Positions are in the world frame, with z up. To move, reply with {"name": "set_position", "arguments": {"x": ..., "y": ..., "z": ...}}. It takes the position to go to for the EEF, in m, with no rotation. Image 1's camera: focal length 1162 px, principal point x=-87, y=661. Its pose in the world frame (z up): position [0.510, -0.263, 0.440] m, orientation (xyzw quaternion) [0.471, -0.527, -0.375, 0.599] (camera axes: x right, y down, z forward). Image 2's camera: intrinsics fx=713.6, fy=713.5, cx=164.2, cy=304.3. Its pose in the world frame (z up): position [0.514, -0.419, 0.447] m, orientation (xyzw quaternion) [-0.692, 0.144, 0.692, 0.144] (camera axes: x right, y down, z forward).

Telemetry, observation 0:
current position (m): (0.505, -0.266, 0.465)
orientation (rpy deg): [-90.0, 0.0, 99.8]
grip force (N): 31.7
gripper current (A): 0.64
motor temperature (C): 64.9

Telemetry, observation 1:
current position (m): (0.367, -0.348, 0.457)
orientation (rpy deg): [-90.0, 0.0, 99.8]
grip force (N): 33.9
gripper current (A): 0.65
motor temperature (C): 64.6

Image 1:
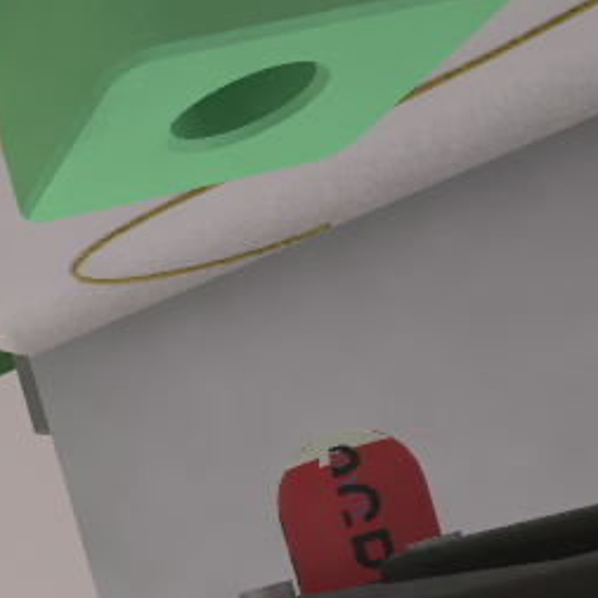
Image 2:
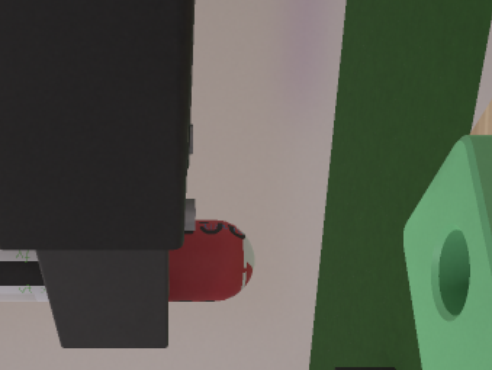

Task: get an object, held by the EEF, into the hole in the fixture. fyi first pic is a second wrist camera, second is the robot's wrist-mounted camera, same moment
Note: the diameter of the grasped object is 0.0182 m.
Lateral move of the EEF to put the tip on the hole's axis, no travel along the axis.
{"name": "set_position", "arguments": {"x": 0.365, "y": -0.350, "z": 0.457}}
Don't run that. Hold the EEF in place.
{"name": "set_position", "arguments": {"x": 0.367, "y": -0.348, "z": 0.457}}
